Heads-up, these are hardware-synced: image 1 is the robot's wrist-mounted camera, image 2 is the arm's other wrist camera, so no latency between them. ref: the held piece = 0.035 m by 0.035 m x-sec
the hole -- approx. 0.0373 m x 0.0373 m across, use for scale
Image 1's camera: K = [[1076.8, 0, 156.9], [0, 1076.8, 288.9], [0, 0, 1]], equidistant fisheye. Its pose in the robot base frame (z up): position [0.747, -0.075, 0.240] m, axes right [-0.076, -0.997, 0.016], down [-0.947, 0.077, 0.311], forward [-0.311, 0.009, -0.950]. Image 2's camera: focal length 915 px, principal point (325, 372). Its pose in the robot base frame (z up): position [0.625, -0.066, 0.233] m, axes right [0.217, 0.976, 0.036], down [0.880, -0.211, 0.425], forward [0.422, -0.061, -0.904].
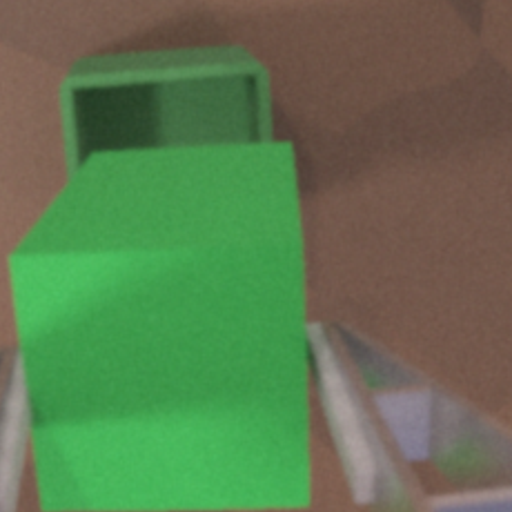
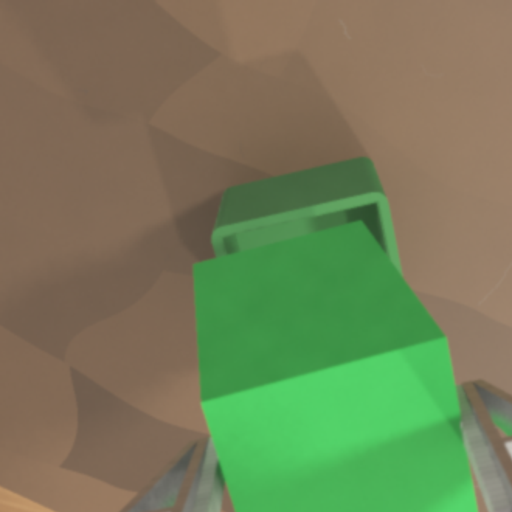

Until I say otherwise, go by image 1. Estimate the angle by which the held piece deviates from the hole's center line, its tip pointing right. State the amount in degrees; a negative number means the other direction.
7

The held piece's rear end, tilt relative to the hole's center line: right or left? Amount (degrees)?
Left, 7 degrees

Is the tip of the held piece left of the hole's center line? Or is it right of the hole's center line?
Right

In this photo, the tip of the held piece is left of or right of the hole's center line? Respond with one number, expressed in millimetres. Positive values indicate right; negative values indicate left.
4.0

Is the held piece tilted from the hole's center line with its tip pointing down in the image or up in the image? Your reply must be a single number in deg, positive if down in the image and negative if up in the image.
0

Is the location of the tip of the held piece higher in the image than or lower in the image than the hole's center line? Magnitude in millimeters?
Lower, 6.4 mm

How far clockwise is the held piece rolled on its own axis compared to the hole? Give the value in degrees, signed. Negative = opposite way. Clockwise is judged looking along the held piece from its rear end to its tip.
0

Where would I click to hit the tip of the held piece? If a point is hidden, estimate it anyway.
(197, 243)

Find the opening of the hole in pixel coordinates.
(170, 171)

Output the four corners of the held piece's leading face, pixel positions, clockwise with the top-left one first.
(92, 152), (291, 142), (299, 330), (110, 337)

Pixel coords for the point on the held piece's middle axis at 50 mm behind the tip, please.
(174, 344)

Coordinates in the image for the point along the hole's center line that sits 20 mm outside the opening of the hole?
(173, 193)

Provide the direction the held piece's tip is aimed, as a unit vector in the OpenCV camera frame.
[0.10, -0.31, 0.94]

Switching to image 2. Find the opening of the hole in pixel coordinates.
(316, 293)

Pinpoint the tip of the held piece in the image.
(297, 320)

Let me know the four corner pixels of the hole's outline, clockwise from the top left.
(222, 237), (376, 202), (405, 345), (261, 376)

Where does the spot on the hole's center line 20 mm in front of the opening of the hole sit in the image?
(319, 324)

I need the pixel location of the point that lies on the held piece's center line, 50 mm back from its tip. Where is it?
(335, 430)

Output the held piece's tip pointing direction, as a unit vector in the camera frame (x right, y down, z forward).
[-0.15, -0.40, 0.90]

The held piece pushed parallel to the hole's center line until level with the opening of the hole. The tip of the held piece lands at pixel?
(296, 270)

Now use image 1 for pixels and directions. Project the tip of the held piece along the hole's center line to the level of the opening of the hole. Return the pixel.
(189, 201)
